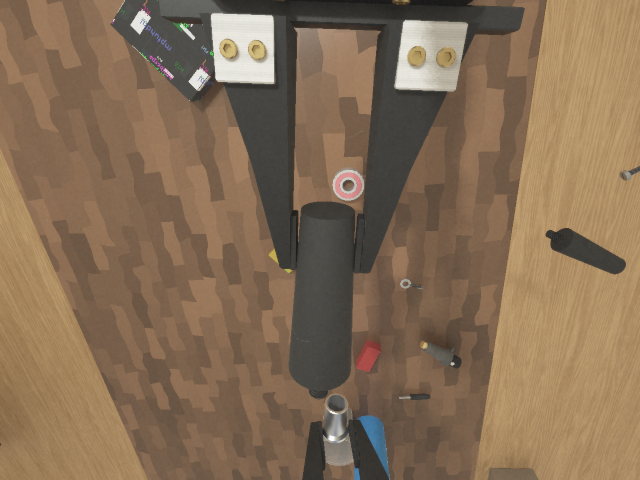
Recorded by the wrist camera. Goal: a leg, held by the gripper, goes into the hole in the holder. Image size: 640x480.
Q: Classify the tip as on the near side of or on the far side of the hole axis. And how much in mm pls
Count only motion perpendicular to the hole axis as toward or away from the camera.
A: near side, 14.5 mm
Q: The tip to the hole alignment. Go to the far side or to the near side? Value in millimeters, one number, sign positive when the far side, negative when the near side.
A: 14.5
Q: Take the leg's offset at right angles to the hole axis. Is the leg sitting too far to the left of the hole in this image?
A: Yes
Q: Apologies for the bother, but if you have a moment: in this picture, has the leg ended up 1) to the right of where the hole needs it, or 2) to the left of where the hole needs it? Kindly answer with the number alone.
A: 2
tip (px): [318, 391]
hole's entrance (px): [336, 403]
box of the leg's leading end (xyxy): [308, 383, 327, 399]
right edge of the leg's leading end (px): [327, 392]
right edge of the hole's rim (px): [346, 404]
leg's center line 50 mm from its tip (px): [322, 309]
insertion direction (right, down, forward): [-0.04, 0.92, 0.40]
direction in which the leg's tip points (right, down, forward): [-0.04, 0.92, 0.40]
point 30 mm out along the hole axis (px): [340, 363]
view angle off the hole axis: 39°
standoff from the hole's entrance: 24.6 mm
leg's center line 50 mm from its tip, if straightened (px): [322, 309]
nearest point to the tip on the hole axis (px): [339, 370]
